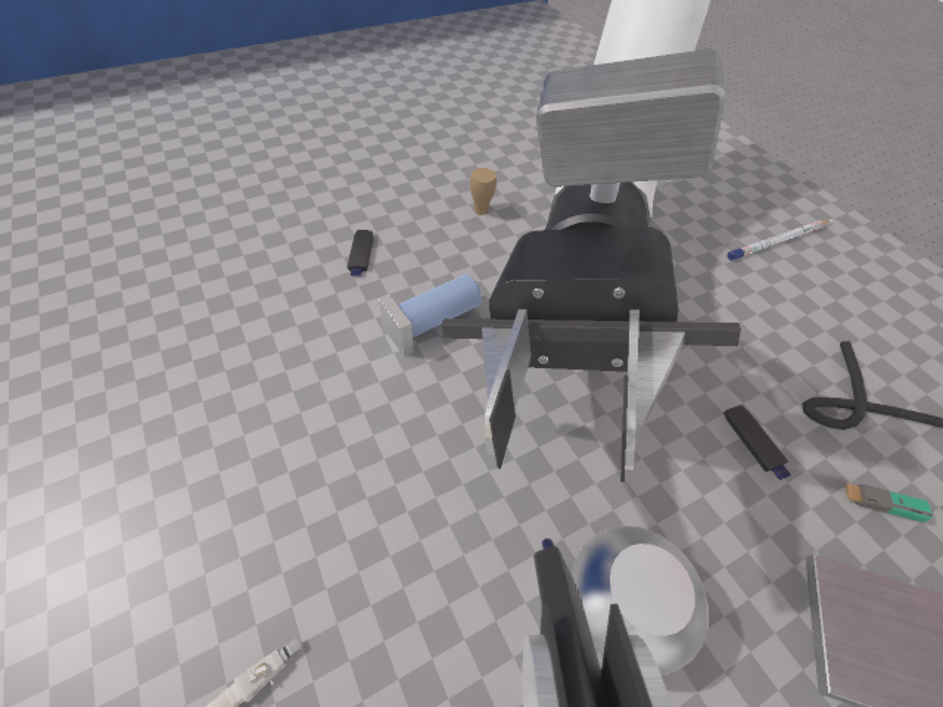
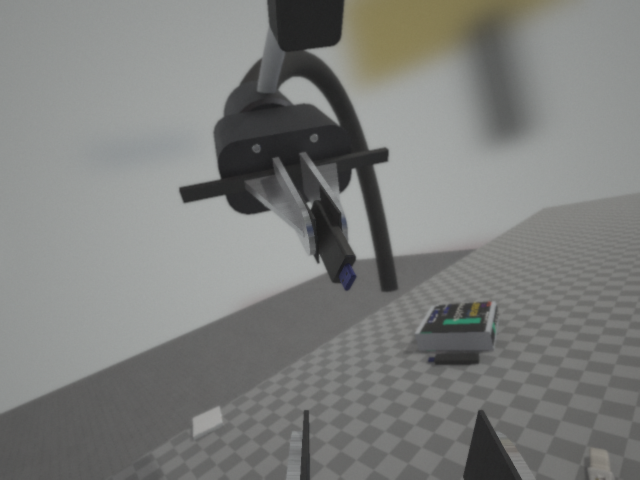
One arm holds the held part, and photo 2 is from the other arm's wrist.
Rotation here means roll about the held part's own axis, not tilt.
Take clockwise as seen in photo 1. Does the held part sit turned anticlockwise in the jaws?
Yes
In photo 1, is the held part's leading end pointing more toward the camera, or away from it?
Away
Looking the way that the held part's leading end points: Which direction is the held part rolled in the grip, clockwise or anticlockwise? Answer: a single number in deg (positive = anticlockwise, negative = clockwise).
24
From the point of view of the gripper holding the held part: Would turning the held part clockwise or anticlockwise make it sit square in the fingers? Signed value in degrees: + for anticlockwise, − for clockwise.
-24
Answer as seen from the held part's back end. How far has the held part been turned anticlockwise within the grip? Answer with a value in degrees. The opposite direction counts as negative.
24
